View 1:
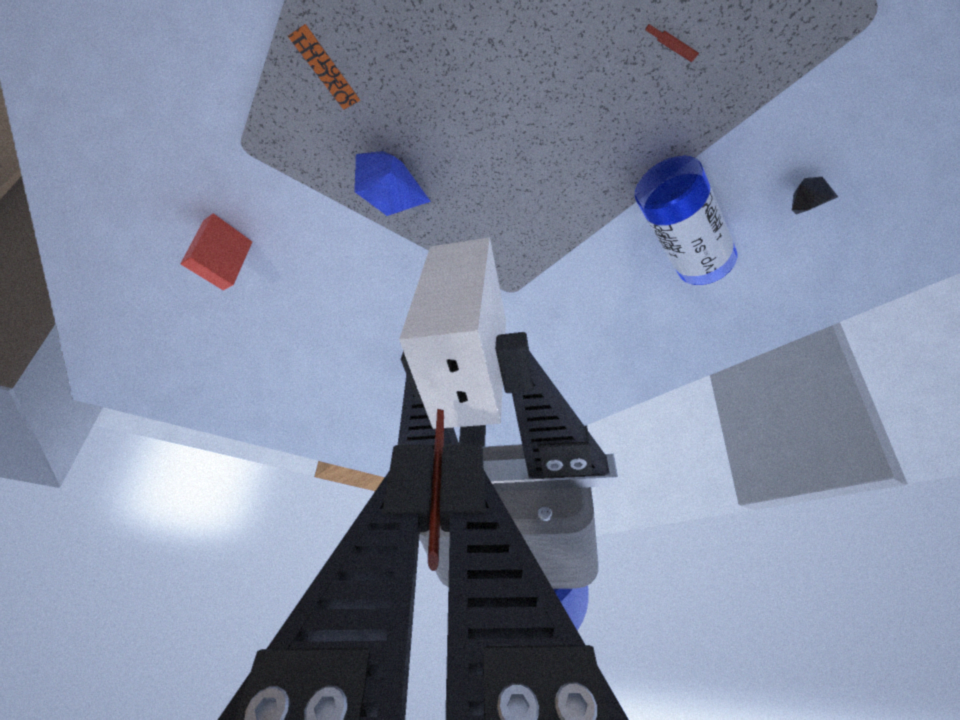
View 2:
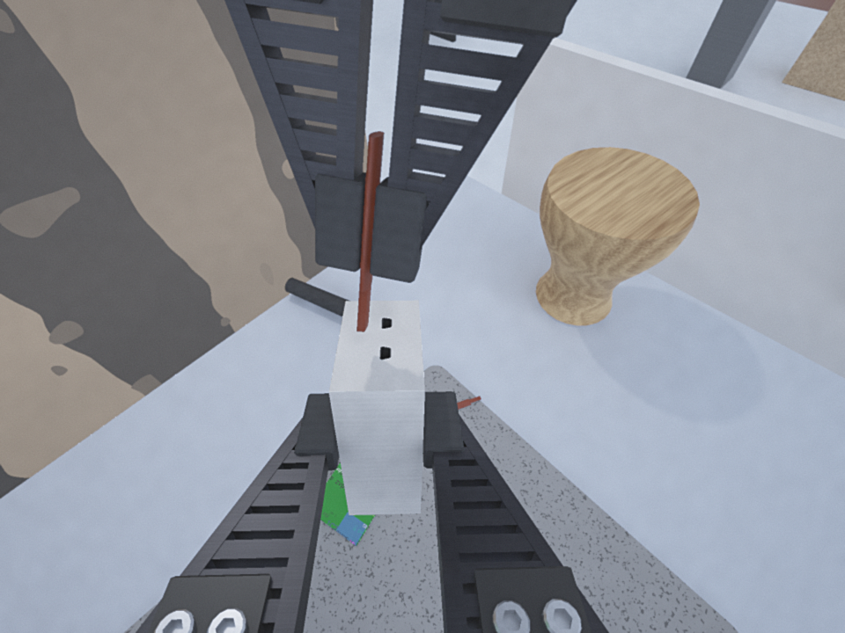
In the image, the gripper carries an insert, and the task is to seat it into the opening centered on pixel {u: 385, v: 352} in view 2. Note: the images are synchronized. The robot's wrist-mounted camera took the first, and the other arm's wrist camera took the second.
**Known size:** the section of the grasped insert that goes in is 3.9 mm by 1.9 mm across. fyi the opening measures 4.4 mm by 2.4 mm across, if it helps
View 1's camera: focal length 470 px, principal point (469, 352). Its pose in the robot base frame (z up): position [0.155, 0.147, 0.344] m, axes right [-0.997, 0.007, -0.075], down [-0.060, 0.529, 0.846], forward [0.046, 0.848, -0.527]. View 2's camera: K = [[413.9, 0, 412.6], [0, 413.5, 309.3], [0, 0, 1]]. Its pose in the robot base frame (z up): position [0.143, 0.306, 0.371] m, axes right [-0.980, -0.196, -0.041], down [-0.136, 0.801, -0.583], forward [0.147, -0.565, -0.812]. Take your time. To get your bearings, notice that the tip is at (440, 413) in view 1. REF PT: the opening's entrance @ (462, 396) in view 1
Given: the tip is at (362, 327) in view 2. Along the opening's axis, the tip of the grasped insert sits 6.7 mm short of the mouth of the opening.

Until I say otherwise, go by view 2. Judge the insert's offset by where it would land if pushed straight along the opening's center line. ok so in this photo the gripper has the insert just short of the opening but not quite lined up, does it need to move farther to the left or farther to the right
farther to the right
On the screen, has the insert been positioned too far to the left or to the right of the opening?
It has been positioned too far to the left.
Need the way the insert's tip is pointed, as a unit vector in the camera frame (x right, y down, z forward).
[-0.12, 0.83, 0.54]
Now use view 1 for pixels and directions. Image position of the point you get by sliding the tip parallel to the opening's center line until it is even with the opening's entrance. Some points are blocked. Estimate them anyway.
(444, 395)
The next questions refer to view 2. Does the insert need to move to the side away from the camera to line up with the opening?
No
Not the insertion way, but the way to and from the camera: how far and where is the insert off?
1 mm too far from the camera
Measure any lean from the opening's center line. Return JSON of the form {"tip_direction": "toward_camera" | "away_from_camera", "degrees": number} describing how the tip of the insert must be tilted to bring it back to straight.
{"tip_direction": "away_from_camera", "degrees": 3}
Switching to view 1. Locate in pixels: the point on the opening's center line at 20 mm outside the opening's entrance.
(453, 456)
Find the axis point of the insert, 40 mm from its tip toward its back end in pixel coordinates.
(433, 556)
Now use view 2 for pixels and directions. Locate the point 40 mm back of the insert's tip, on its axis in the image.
(376, 140)
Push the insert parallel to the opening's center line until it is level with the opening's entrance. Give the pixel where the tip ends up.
(364, 350)
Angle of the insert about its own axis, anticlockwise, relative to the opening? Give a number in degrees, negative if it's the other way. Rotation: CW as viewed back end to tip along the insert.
-13
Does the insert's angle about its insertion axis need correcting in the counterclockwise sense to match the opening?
Yes.
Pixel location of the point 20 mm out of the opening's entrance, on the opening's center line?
(382, 279)
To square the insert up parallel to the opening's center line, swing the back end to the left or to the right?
Left
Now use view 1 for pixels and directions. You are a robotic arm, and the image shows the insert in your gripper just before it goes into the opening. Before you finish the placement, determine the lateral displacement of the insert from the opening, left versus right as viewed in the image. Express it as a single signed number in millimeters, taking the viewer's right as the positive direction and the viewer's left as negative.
-5 mm
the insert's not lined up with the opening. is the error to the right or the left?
to the left
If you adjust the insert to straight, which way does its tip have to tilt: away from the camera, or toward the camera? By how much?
Toward the camera, 5 degrees
